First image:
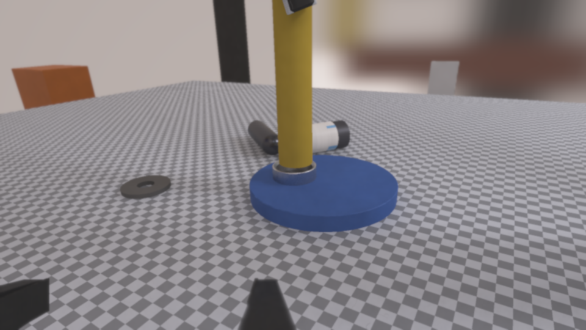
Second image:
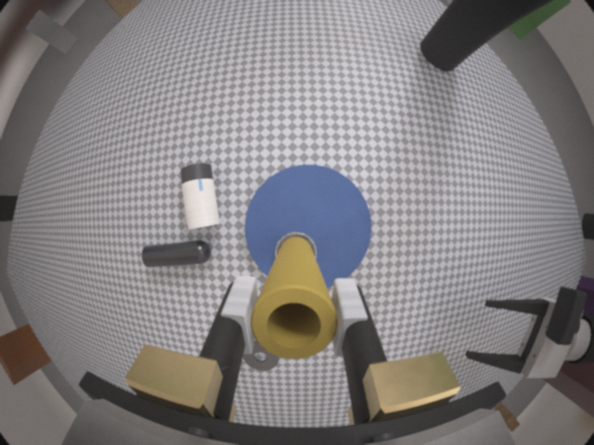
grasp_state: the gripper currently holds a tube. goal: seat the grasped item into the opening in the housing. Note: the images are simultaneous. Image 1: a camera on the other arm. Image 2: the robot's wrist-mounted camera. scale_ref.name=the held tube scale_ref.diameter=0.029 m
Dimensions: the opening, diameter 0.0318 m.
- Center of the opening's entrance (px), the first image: [294, 164]
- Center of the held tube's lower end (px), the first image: [295, 161]
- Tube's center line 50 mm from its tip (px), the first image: [294, 104]
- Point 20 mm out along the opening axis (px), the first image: [293, 142]
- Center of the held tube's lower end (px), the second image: [295, 252]
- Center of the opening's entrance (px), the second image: [295, 253]
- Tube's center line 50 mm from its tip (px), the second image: [295, 265]
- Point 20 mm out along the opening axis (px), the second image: [295, 257]
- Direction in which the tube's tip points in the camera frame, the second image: [0.00, -0.05, 1.00]
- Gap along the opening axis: 2.7 mm
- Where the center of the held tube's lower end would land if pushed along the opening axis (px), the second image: [295, 252]
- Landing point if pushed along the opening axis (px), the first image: [295, 164]
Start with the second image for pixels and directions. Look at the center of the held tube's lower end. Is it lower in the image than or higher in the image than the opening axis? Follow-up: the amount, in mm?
Higher, 1.3 mm
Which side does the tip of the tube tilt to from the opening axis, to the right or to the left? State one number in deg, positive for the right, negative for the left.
0
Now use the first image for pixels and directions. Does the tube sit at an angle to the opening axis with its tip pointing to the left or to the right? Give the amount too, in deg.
0°
